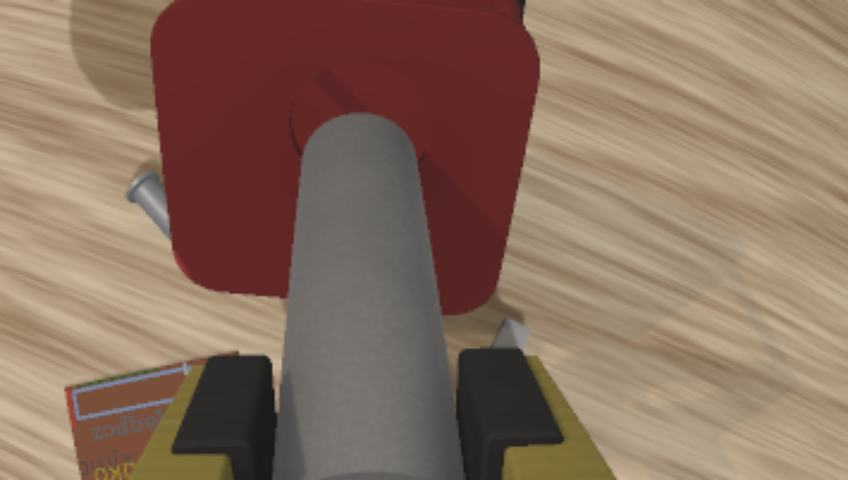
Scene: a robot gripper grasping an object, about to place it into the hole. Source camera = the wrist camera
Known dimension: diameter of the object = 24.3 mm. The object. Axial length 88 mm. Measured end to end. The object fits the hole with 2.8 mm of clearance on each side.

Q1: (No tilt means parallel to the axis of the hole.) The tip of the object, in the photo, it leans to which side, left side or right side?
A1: left
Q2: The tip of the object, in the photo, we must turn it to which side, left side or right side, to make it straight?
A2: right
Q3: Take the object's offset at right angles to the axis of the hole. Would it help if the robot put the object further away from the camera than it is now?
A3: No
